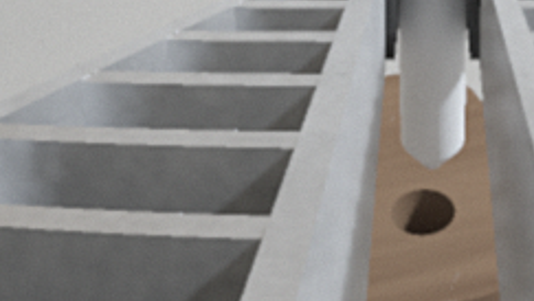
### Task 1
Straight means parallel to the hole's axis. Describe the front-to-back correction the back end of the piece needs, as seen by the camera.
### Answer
Leaning away from the camera

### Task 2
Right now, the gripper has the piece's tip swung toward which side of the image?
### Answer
Left

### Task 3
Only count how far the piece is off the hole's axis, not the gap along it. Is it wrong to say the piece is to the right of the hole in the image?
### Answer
No

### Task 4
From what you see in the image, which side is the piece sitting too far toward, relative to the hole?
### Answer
The right

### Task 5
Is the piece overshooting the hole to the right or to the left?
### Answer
right

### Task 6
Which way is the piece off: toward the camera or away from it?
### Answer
Toward the camera, 2.3 mm.

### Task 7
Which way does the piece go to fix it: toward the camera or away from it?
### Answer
Away from the camera, 2.3 mm.
